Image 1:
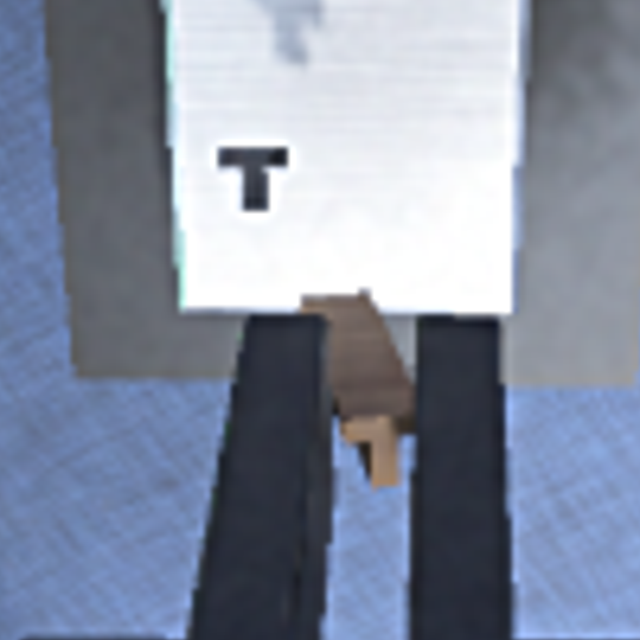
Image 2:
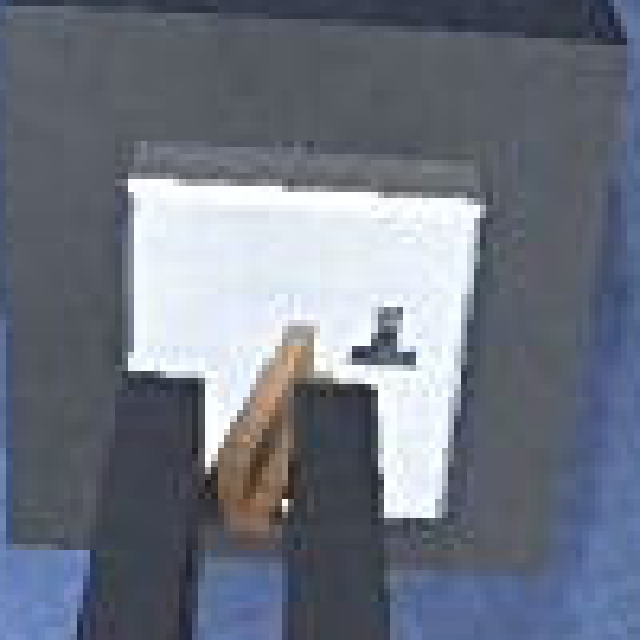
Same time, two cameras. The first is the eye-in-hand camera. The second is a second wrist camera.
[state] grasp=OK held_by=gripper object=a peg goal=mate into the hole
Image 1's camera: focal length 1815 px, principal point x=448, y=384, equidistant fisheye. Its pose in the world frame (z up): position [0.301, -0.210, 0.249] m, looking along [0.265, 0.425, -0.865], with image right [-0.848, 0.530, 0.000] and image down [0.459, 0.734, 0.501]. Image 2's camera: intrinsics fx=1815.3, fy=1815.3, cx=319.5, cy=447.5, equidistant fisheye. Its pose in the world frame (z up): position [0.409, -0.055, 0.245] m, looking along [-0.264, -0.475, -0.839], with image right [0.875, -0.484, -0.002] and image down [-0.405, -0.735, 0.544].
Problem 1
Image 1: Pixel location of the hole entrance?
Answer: x=253, y=179

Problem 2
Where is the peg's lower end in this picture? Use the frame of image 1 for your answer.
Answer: x=335, y=324

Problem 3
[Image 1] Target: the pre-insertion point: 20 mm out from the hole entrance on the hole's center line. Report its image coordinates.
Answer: x=235, y=255

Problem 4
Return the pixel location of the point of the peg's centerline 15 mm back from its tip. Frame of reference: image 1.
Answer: x=361, y=392

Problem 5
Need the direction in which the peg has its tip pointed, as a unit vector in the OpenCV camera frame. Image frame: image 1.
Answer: [-0.23, -0.48, 0.85]

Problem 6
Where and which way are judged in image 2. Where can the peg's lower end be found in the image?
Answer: x=300, y=355

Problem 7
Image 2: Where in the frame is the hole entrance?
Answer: x=385, y=338

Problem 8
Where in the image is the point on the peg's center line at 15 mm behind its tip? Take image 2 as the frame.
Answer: x=264, y=428

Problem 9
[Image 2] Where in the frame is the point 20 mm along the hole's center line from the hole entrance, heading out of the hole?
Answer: x=391, y=428

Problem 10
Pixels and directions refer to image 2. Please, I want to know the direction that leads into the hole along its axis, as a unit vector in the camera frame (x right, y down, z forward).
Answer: [0.00, -0.54, 0.84]

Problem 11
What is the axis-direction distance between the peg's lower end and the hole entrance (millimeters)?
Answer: 19.7 mm

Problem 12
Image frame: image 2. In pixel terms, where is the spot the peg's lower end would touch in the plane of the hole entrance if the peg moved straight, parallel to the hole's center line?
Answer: x=302, y=270

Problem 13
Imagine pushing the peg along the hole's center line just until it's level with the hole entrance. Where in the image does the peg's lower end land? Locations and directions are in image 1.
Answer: x=344, y=244

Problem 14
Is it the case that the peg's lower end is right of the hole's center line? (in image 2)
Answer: No

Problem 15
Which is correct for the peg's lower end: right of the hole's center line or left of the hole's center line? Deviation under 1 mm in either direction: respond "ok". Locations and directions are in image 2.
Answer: Left

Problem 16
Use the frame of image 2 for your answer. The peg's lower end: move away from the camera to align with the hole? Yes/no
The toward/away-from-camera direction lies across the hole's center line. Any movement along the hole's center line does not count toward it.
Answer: Yes

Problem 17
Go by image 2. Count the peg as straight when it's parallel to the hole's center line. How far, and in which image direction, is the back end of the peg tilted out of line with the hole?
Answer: 13.3° to the left

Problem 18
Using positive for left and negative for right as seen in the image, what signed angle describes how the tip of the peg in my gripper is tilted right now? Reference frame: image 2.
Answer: -13.3°

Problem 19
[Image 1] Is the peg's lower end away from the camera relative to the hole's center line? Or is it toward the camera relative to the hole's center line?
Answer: Away
